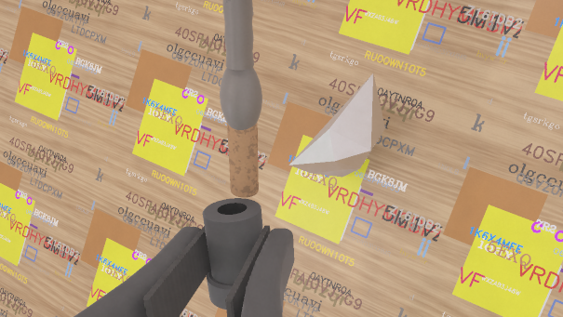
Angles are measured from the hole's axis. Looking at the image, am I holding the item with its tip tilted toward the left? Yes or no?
Yes
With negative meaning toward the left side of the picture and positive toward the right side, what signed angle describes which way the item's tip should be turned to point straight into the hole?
+3°
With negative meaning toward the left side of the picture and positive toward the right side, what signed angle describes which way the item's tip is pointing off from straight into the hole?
-3°
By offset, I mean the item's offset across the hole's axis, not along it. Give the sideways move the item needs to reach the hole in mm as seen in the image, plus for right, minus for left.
-4 mm
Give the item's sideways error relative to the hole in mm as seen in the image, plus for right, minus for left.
+4 mm
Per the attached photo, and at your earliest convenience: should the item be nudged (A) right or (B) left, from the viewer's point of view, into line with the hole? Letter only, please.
B
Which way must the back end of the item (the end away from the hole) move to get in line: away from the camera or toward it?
Away from the camera
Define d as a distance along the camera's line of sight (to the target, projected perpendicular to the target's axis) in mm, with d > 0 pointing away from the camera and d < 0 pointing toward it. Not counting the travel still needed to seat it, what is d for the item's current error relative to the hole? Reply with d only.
2
